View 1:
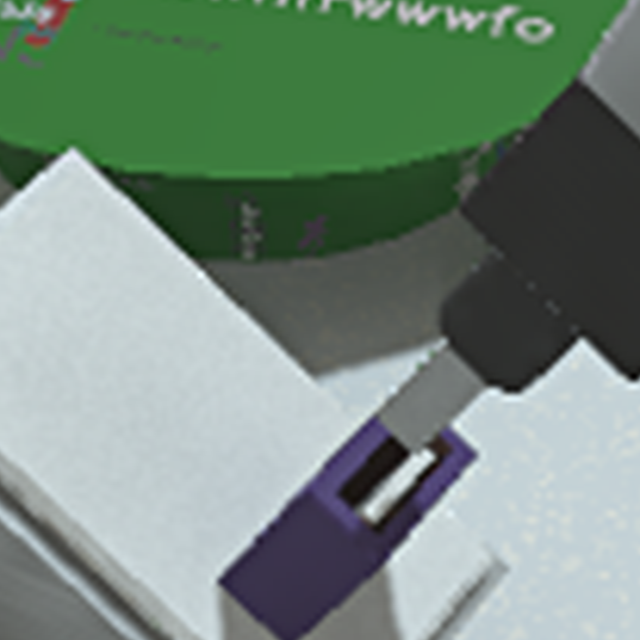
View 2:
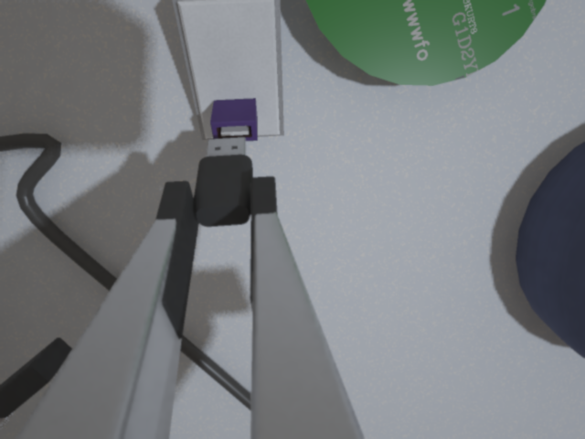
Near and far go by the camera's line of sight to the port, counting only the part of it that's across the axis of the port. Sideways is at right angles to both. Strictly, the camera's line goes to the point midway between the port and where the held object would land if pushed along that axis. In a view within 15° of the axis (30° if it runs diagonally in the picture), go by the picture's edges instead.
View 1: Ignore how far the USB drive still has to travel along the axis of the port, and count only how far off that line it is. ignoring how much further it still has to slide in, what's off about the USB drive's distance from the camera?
it's too close

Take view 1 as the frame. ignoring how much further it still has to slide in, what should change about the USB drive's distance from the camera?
make it farther

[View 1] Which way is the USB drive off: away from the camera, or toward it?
toward

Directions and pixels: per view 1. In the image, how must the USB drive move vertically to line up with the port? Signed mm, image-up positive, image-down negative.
-2.4 mm
